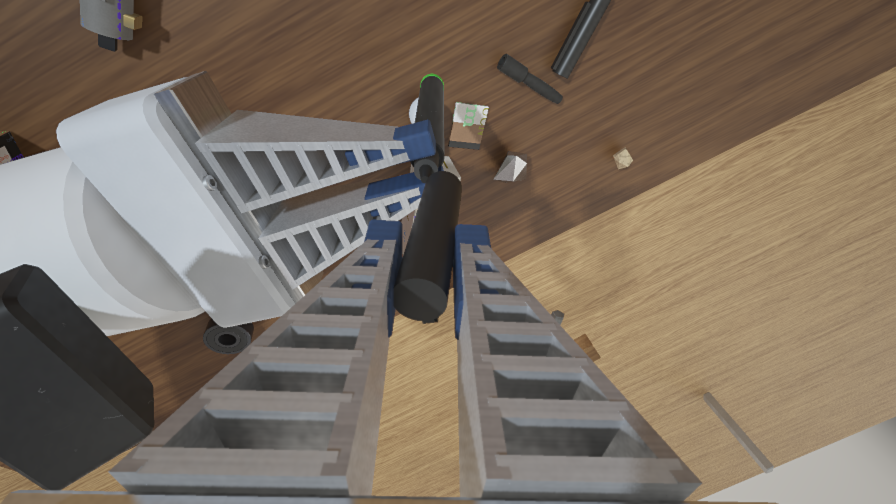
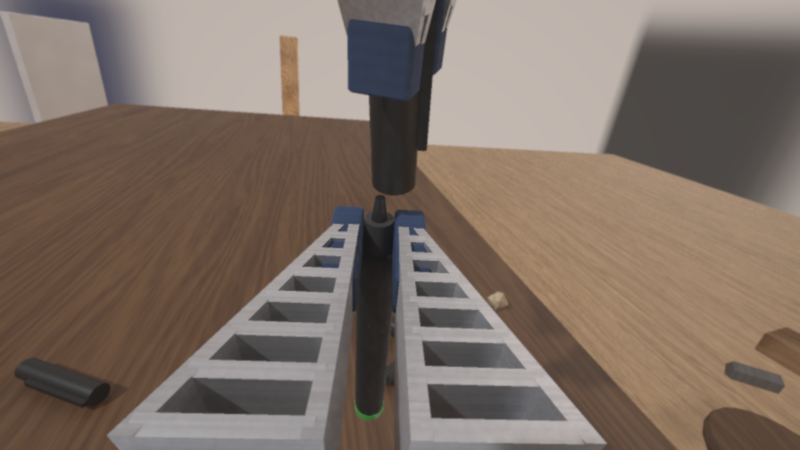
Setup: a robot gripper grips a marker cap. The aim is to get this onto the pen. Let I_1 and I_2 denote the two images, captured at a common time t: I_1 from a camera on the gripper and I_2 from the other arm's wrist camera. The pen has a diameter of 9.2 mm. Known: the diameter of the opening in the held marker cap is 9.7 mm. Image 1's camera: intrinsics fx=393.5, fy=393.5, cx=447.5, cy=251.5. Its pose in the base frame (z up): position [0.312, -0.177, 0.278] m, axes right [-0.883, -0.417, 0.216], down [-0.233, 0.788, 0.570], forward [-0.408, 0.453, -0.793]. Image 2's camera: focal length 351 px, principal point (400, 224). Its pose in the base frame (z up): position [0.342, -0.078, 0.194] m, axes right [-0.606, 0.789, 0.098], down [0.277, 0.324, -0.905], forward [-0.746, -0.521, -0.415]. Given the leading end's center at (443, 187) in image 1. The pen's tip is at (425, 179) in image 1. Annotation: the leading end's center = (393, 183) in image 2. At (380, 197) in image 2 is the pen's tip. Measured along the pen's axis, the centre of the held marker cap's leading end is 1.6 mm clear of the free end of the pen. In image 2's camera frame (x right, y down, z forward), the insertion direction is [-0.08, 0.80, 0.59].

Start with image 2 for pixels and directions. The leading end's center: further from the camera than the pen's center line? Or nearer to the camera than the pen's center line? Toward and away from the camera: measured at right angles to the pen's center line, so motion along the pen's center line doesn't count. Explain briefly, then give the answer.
Image 2: leading end at (393, 183), pen at (380, 197)
Image 1: leading end at (443, 187), pen at (425, 179)
Let g be the gap along the axis, d the offset away from image 2's camera, and s the offset to the right in image 2
s ≈ 3.4 mm
In image 2 it looks 4.3 mm out along the axis: 0.85 g + 0.53 d - 0.01 s = 4.3
In image 1 it looks 6.3 mm across the axis (right is positive): 0.95 d + 0.32 s = 6.3
Solving: g = 1.7 mm, d = 5.5 mm
Answer: Further
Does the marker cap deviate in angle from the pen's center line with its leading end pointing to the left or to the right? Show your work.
Leading end at (393, 183)
20 mm back along its center line: (394, 115)
If it were straight, that would be at (399, 112)
The difference has a component of 4.7 px to the left
At about 4.06 px/mm, that's 4.7 / 4.06 = 1.2 mm
Its back end leans asin(1.2 / 20) = 3° that way, so its leading end points to the right
Answer: Right
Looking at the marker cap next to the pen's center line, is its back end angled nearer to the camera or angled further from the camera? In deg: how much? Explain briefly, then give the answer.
If it were straight, the marker cap would be seen about 60° from end-on
It's seen about 55° from end-on
Its back end leans 60 - 55 = 5° nearer to the camera, so its leading end points further from the camera
Answer: Nearer, 5°
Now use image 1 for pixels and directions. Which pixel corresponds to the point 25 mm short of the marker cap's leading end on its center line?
(435, 227)
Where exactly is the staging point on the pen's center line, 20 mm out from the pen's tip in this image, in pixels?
(422, 211)
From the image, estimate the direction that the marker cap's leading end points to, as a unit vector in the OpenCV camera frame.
[0.09, -0.57, 0.81]
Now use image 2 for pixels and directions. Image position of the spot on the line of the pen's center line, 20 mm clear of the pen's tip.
(384, 126)
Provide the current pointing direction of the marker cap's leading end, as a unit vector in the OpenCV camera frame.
[-0.02, 0.75, 0.66]
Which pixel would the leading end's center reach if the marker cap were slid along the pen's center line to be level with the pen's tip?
(393, 188)
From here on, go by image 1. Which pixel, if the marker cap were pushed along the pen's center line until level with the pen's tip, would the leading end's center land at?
(443, 185)
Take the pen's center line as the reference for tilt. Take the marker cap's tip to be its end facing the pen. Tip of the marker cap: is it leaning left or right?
Right.
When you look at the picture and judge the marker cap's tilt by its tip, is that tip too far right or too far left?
The tip is too far right.
